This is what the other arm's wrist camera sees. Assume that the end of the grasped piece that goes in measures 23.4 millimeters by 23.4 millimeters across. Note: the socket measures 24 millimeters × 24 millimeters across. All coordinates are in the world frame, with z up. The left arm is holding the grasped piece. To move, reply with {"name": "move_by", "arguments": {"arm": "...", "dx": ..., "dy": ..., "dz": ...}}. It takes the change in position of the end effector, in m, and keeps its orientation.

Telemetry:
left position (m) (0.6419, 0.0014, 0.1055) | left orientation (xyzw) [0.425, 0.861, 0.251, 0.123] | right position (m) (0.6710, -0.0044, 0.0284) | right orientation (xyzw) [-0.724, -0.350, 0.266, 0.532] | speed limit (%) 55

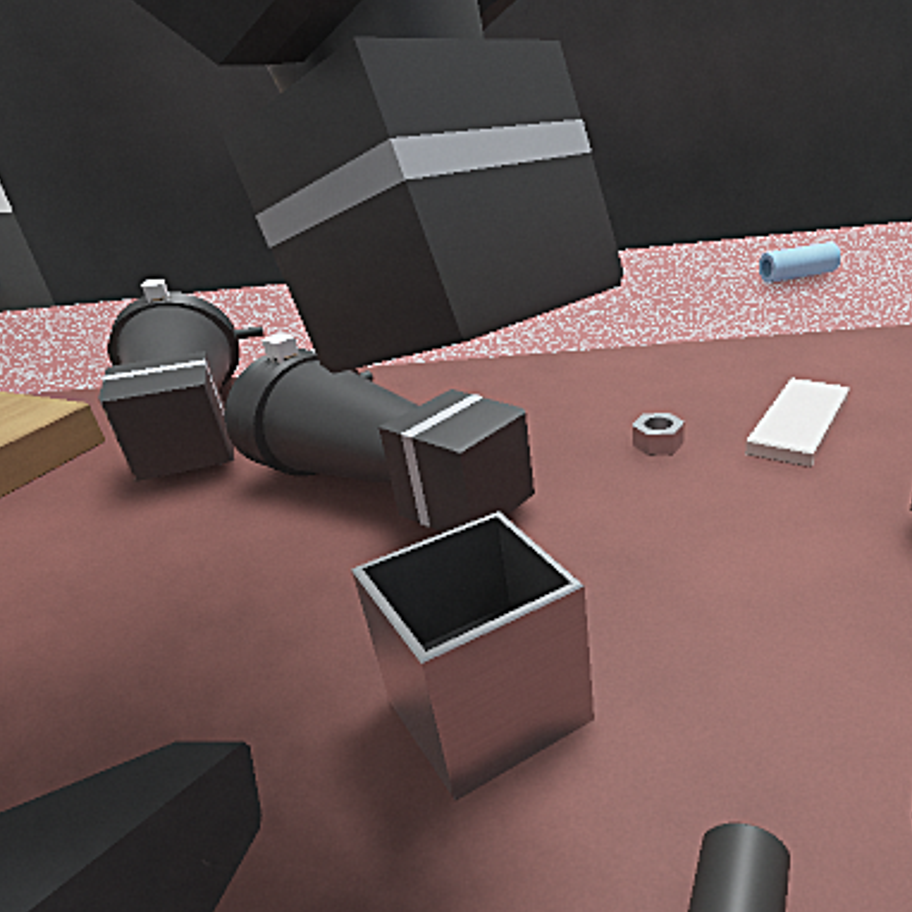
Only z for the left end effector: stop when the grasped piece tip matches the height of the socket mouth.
{"name": "move_by", "arguments": {"arm": "left", "dx": 0.0000, "dy": 0.0000, "dz": -0.0450}}
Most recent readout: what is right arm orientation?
[-0.724, -0.350, 0.266, 0.532]
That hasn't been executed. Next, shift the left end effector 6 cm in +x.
{"name": "move_by", "arguments": {"arm": "left", "dx": 0.0600, "dy": 0.0000, "dz": 0.0000}}
